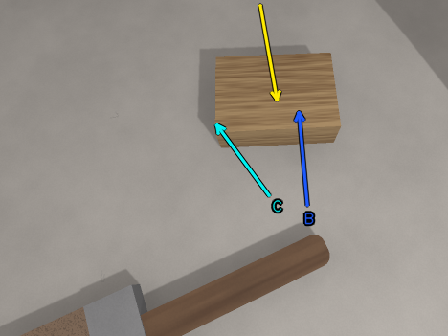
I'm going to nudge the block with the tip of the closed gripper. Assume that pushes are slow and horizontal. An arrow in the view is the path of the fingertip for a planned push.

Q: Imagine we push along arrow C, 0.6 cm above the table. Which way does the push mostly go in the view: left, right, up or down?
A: up

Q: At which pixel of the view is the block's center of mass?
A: [275, 100]

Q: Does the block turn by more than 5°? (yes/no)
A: yes
